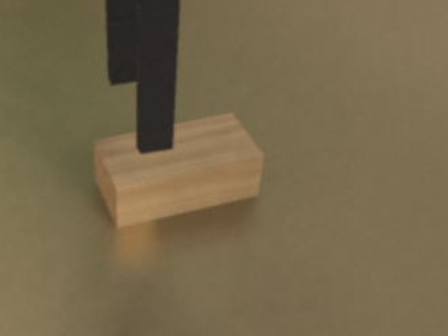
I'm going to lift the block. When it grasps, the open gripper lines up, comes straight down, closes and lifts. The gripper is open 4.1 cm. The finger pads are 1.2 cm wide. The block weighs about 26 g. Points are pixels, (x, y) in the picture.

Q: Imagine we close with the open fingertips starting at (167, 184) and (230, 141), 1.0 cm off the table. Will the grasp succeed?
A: No.
